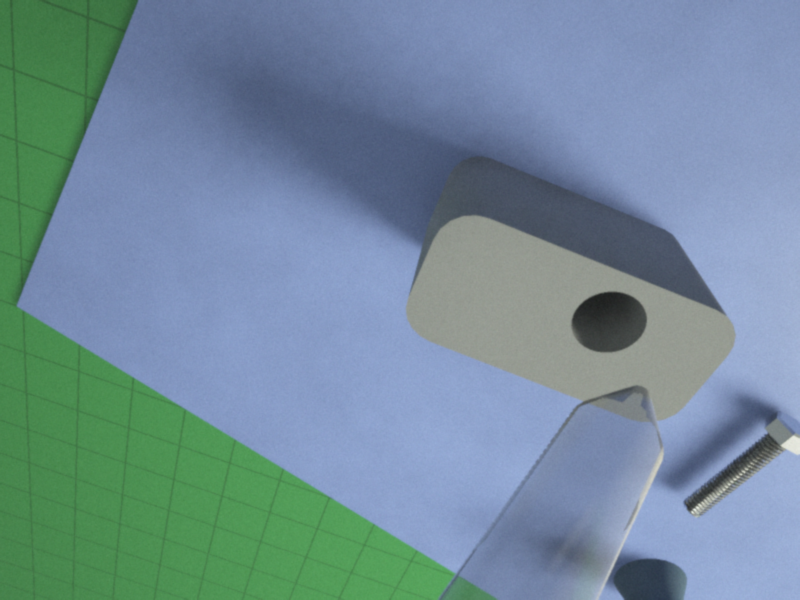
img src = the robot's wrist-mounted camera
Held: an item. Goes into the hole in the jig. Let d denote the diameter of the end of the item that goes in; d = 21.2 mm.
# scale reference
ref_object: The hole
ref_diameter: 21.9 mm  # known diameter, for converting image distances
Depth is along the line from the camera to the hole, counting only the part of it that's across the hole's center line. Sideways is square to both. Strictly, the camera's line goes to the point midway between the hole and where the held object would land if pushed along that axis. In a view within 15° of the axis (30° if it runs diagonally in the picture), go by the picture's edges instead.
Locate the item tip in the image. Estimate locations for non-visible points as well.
(639, 394)
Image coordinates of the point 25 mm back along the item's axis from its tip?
(604, 454)
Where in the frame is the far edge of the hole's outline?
(617, 351)
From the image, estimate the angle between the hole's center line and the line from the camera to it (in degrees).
33.3
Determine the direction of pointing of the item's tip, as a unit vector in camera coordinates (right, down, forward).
[0.59, -0.41, 0.69]
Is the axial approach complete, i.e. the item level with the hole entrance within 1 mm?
no
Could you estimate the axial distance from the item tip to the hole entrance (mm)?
36.5
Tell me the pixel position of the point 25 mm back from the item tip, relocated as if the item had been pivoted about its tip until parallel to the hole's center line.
(664, 470)
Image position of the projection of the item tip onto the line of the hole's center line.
(632, 400)
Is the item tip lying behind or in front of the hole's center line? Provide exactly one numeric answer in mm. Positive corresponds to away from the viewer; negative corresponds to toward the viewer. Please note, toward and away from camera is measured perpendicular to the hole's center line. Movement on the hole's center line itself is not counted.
-1.5
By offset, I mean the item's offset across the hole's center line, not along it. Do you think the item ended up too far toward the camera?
Yes
